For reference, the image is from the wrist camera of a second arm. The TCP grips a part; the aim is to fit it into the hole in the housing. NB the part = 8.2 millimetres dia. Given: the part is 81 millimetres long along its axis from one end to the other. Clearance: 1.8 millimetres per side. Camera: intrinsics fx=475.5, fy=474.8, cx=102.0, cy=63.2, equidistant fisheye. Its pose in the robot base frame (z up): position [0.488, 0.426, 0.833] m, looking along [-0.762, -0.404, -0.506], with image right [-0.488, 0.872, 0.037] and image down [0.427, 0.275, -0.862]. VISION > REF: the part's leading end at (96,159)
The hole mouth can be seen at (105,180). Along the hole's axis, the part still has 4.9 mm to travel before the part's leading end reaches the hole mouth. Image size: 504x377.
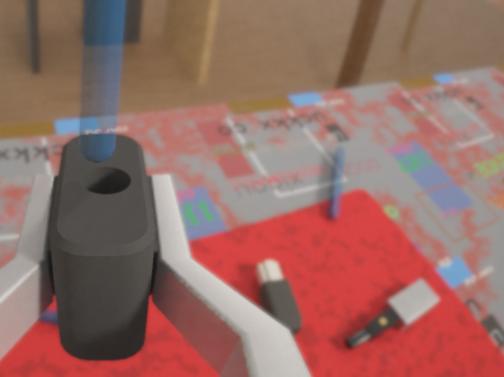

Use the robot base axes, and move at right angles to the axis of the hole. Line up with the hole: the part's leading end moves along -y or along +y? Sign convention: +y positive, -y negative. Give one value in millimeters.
2.5

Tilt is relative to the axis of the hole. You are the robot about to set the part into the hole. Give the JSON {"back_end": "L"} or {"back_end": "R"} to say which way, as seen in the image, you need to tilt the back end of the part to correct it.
{"back_end": "L"}

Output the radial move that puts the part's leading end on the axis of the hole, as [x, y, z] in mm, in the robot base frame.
[-0.1, 2.5, 0.3]

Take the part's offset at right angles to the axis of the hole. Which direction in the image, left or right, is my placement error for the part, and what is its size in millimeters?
Left, 2.2 mm

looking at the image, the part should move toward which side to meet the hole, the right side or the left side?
the right side

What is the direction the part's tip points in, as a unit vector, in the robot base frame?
[0.18, 0.08, -0.98]

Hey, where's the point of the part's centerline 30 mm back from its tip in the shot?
(103,35)

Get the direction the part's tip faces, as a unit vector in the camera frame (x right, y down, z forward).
[-0.05, 0.94, 0.33]

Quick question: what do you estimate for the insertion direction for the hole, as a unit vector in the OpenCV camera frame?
[0.00, 0.94, 0.33]

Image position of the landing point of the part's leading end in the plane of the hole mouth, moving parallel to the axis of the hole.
(96,177)

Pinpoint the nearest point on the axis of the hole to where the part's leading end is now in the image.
(105,162)
